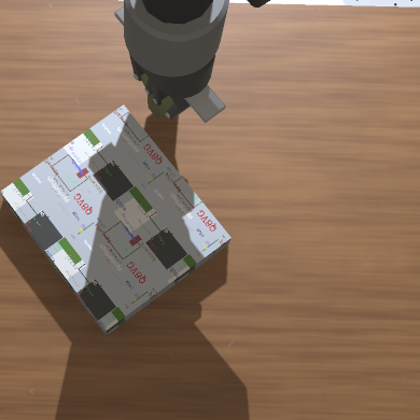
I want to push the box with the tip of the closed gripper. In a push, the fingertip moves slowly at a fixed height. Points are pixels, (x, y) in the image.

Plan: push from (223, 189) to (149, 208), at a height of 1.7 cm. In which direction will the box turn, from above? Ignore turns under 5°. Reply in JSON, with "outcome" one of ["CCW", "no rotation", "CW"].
{"outcome": "no rotation"}
